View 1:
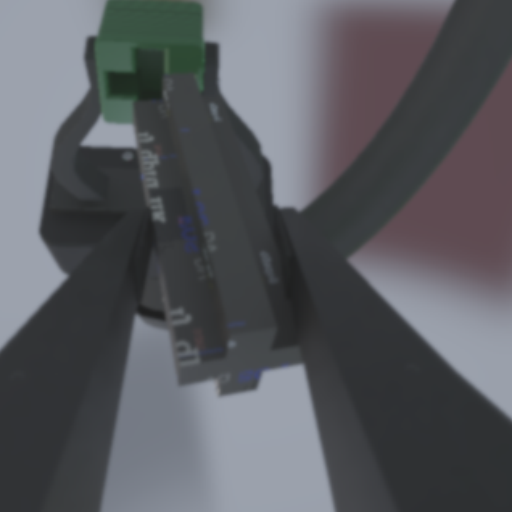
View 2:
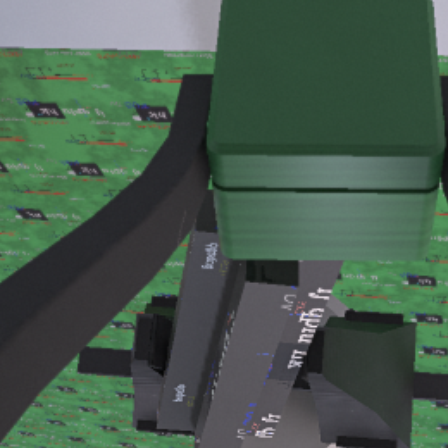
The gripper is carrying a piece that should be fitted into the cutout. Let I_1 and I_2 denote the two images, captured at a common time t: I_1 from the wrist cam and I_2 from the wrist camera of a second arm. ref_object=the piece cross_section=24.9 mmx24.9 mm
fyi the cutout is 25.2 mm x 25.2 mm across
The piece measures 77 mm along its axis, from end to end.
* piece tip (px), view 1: (176, 110)
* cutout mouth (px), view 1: (150, 87)
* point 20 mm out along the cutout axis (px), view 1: (145, 131)
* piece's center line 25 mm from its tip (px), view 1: (193, 172)
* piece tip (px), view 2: (273, 217)
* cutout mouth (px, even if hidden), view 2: (325, 178)
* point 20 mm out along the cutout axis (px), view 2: (324, 250)
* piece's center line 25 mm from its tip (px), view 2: (250, 295)
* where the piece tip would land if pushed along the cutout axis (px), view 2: (271, 175)
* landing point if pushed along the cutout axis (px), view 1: (178, 87)

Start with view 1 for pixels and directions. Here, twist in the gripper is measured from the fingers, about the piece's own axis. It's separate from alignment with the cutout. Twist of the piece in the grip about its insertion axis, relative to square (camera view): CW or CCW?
CW

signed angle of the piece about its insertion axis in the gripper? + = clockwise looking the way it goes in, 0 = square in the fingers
+5°

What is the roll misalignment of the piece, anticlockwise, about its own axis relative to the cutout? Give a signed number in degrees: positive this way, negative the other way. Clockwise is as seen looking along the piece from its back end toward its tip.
-1

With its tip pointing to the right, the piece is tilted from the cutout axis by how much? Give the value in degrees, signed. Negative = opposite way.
-11
